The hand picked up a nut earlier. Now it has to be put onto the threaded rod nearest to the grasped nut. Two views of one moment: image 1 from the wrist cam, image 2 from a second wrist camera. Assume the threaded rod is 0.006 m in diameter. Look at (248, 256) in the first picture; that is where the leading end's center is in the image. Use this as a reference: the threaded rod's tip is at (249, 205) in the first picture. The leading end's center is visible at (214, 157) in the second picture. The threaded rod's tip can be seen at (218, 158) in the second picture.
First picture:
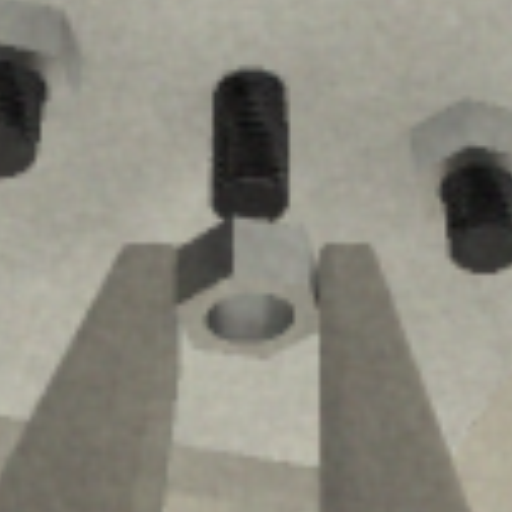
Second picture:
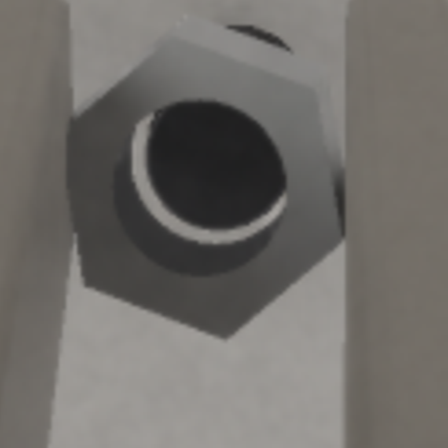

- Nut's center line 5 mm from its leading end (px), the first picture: (250, 316)
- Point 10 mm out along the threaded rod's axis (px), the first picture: (249, 320)
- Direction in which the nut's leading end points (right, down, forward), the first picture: [-0.07, -0.66, 0.75]
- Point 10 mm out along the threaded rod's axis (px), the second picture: (198, 227)
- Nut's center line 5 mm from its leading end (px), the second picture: (200, 187)
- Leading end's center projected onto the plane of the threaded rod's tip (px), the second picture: (222, 132)
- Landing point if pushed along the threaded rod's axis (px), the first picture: (248, 213)

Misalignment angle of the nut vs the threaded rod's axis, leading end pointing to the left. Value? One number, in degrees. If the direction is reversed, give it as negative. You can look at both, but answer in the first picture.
2.1

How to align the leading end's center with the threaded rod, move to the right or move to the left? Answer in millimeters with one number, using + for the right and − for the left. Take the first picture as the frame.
0.1

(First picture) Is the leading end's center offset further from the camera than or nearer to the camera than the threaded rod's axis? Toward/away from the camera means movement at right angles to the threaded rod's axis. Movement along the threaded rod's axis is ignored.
Further

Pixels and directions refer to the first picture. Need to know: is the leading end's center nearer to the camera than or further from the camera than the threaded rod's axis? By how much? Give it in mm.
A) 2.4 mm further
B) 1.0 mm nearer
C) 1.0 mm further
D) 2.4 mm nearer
C

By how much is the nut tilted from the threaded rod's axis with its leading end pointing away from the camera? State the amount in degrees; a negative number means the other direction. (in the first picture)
-2.1
